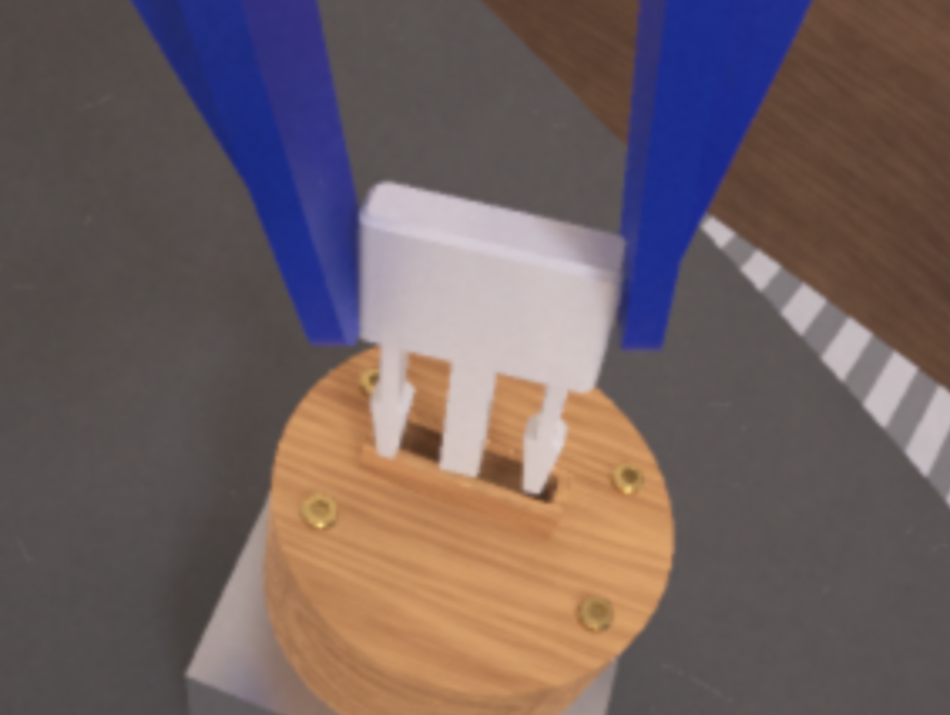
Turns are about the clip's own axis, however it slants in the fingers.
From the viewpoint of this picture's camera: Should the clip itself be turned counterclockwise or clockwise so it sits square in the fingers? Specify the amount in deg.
Counterclockwise, 9.5 deg
